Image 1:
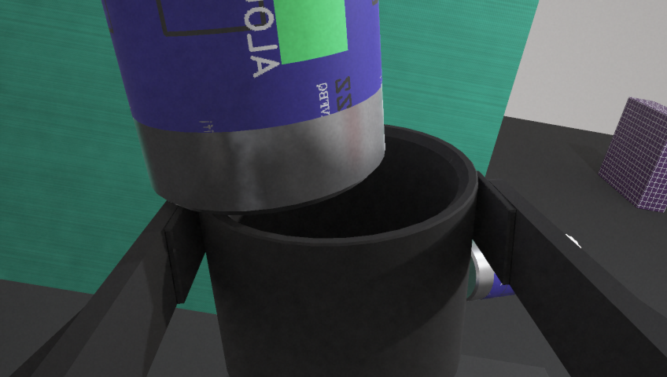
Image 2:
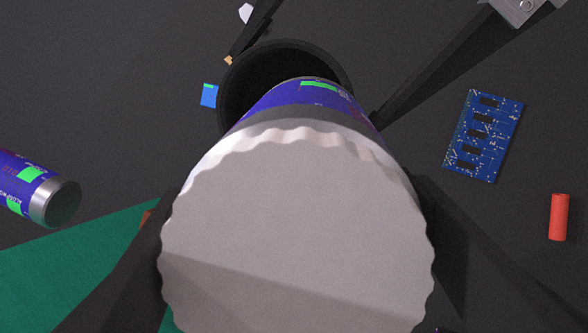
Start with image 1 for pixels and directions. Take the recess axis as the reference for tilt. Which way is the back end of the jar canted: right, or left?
It's canted left.
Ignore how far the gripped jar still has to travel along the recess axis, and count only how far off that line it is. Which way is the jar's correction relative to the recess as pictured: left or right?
Right
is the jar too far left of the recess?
yes
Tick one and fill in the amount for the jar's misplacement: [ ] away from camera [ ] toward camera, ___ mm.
Away from camera, 2 mm
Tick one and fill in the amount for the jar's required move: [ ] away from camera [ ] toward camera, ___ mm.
Toward camera, 2 mm
